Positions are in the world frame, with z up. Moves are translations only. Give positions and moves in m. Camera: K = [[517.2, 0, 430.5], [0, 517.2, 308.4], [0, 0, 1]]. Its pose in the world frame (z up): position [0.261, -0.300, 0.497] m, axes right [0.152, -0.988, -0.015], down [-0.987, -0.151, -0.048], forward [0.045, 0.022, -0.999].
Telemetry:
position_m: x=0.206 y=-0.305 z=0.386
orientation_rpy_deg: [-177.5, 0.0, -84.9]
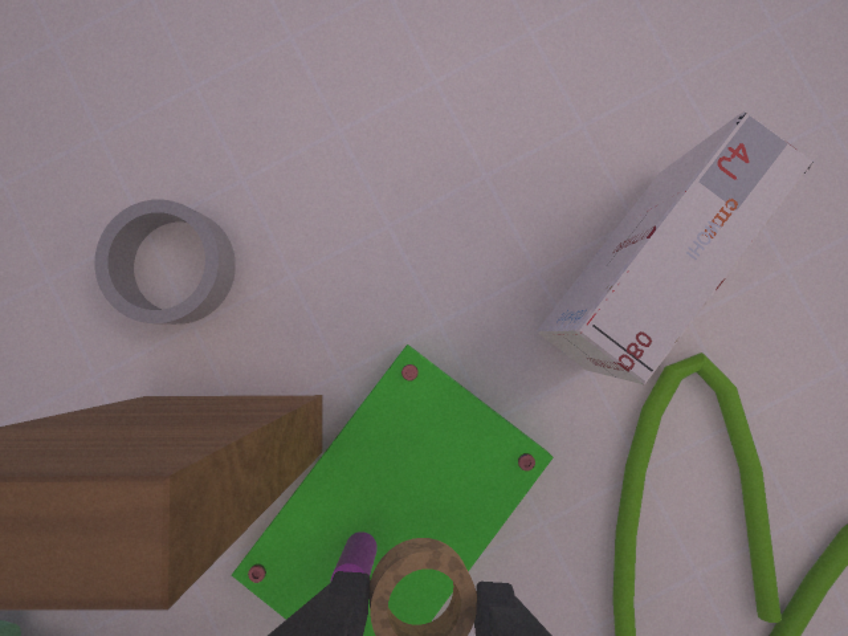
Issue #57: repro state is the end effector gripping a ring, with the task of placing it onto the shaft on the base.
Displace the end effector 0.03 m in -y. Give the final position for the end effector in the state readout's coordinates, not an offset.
x=0.206 y=-0.335 z=0.386

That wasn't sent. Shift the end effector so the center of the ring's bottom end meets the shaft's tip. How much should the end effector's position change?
x=-0.008 y=0.016 z=-0.013
